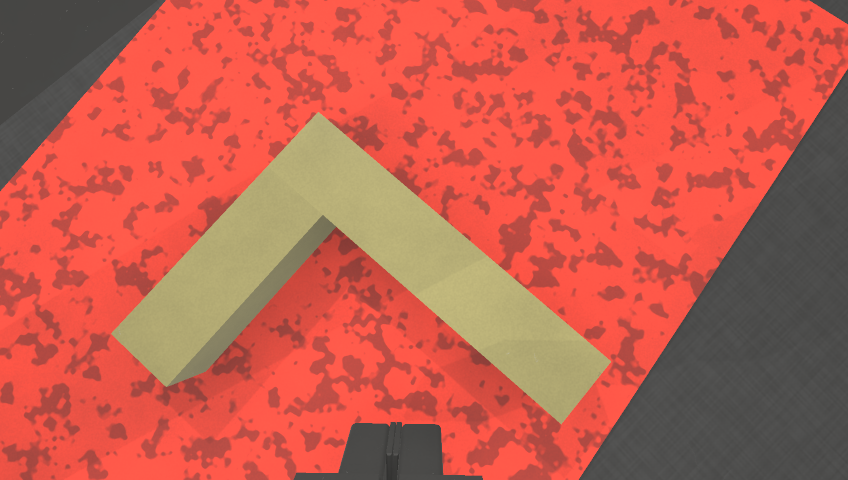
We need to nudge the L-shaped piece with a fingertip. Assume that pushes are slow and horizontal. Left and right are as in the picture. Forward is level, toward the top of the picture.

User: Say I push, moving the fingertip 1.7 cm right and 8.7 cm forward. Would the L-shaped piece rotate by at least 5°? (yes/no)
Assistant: yes

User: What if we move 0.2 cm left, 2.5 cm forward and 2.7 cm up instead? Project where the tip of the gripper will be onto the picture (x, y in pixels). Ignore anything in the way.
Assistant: (384, 385)

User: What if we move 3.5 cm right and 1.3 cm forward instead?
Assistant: (492, 400)
